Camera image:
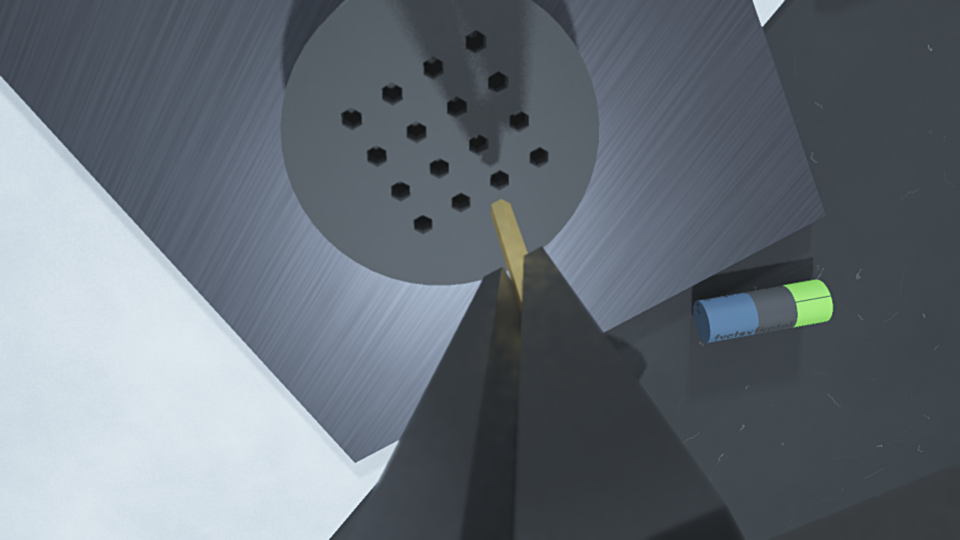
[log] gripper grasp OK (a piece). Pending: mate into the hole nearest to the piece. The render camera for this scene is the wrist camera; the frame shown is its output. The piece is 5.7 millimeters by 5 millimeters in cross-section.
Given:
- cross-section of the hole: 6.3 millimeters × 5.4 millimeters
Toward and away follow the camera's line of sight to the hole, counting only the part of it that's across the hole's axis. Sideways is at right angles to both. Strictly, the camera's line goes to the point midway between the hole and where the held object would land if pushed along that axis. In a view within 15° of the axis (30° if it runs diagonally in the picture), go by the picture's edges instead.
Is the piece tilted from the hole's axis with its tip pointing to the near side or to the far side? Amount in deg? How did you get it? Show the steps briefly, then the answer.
If it were straight, the piece would be seen about 23° from end-on
It's seen about 34° from end-on
Its rear end leans 34 - 23 = 11° to the far side, so its tip points to the near side
Answer: near side, 11°
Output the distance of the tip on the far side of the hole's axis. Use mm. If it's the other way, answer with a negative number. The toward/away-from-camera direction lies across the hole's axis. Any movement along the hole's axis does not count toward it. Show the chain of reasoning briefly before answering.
Tip at (500, 207), hole at (499, 180)
Gap along the axis ≈ 17.9 mm
Pushed straight in, it lands at (492, 185)
Its miss has a component of 1.9 px to the far side
Scale that way ≈ 3.3 px/mm
Offset = 1.9 / 3.3 = 0.6 mm
Answer: 0.6
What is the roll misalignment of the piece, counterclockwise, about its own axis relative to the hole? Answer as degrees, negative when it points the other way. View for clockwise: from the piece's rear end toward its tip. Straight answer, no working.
0
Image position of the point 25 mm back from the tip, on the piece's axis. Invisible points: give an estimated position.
(518, 264)
